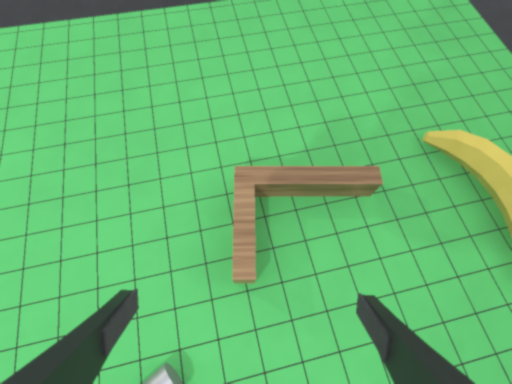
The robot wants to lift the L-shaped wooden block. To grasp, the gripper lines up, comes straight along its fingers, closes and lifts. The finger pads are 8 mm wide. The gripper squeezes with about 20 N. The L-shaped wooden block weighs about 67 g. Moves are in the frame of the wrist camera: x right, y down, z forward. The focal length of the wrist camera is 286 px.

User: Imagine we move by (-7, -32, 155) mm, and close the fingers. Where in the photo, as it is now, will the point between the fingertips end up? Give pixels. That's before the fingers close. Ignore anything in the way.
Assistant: (245, 199)

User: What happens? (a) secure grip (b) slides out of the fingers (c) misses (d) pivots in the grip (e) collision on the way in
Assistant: a

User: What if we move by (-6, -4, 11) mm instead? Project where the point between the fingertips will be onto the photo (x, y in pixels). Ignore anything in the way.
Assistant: (233, 280)

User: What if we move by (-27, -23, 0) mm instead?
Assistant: (174, 235)
